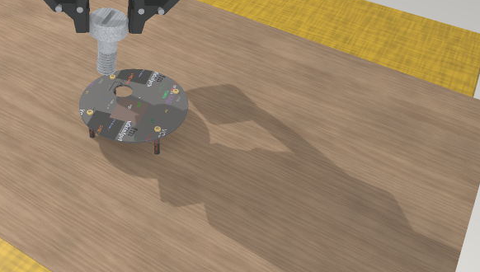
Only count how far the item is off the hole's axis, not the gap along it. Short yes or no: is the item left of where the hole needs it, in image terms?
Yes
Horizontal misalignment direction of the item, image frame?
left
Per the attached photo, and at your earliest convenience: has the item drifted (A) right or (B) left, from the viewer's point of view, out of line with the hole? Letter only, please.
B
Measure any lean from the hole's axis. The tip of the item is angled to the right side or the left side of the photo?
It is angled to the left side.
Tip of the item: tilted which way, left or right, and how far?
5° to the left
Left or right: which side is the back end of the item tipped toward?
Right
